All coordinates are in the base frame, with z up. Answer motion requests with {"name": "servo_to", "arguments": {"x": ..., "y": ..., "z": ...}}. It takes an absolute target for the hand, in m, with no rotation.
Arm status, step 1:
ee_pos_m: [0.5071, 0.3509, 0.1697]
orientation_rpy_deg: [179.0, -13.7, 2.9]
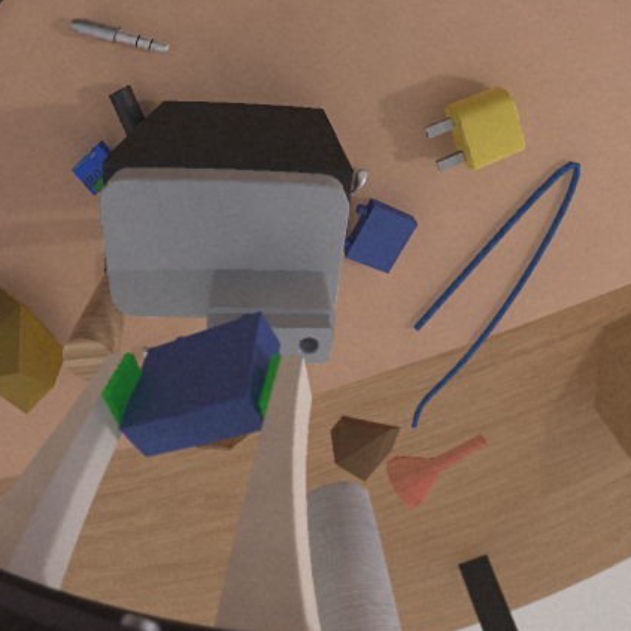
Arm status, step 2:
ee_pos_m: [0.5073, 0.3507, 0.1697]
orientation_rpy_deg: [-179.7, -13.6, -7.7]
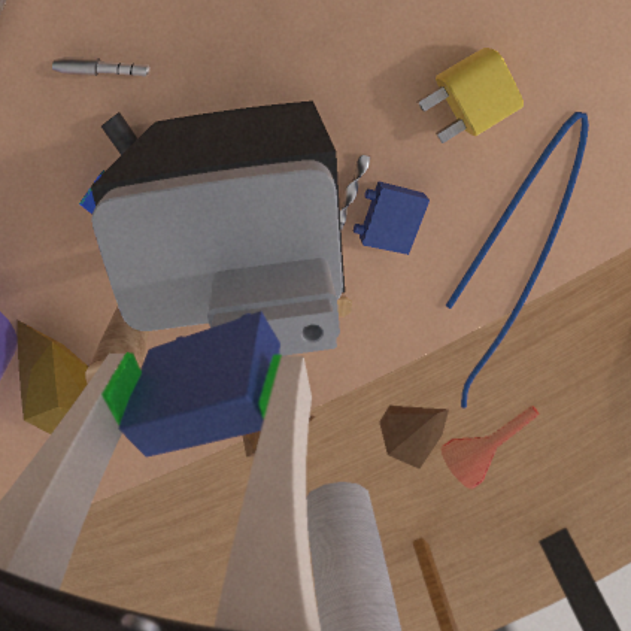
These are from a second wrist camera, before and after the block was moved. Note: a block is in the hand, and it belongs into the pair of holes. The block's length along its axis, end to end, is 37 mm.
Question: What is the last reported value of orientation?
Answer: [-179.7, -13.6, -7.7]
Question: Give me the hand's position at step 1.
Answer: [0.5071, 0.3509, 0.1697]
